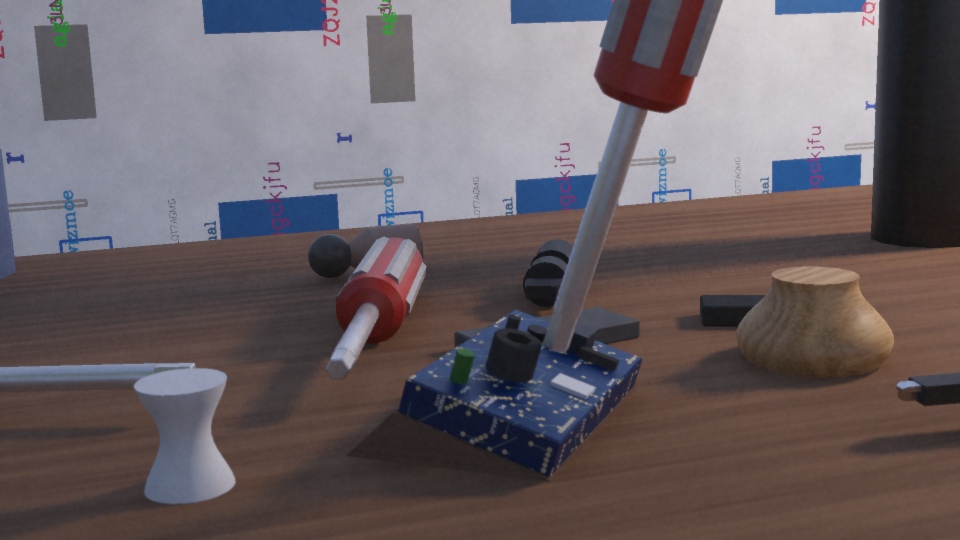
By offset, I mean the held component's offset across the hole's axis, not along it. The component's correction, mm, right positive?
-9.4 mm
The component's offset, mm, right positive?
9.4 mm
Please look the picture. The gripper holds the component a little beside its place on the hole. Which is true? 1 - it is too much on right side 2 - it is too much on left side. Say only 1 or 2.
1
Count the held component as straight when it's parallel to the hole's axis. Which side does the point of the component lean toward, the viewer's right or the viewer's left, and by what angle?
The viewer's left, 1.8°
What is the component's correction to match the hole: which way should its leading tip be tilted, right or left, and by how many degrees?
Right, 1.8 degrees
